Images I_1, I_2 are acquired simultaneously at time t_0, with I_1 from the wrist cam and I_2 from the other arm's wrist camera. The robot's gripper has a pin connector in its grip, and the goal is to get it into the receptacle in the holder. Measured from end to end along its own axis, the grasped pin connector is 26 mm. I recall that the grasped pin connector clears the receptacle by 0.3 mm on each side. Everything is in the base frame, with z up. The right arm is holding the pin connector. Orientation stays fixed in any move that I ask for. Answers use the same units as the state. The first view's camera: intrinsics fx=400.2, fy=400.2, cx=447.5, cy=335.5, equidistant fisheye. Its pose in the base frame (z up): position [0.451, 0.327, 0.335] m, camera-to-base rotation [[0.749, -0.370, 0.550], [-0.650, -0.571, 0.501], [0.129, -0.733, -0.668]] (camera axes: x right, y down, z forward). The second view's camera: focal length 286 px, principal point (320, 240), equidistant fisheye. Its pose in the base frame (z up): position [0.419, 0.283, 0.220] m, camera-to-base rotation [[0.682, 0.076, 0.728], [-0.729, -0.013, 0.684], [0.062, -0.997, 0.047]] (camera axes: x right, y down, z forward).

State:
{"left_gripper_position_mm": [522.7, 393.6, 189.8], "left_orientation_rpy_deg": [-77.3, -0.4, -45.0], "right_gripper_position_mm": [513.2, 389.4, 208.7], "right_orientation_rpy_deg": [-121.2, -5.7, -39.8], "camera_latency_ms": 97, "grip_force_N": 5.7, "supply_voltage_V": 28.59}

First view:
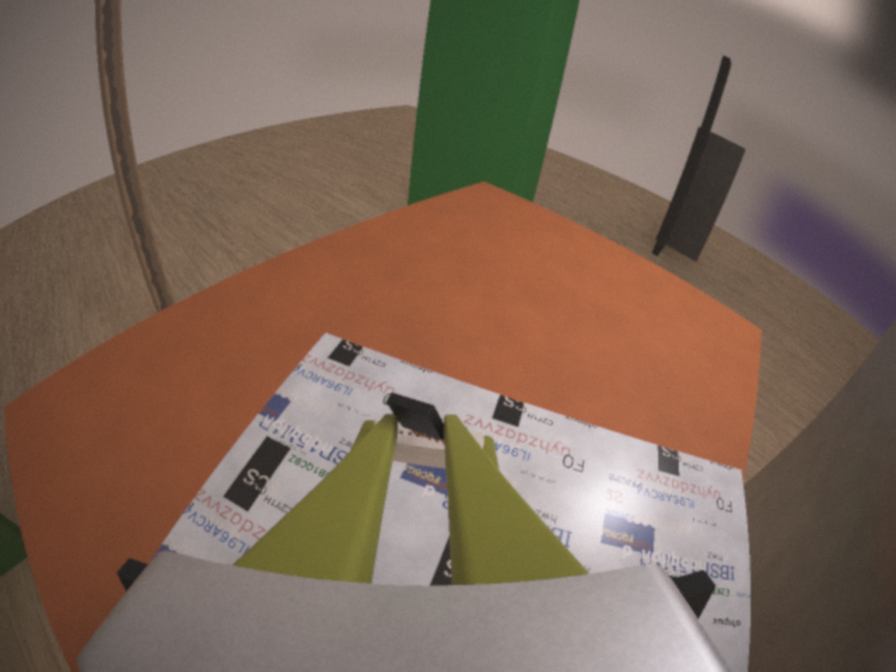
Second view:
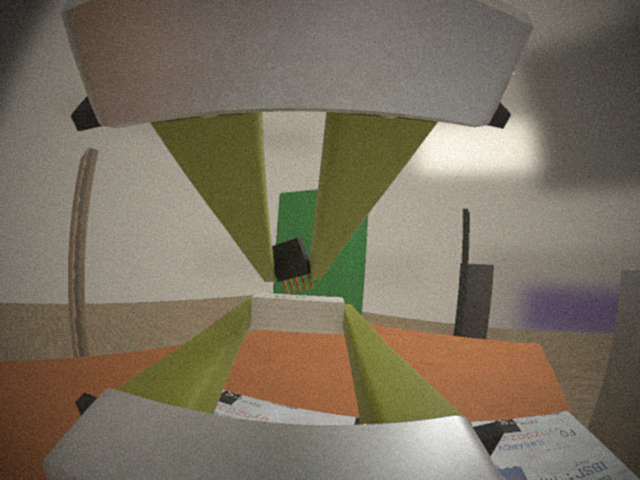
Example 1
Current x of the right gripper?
513.2
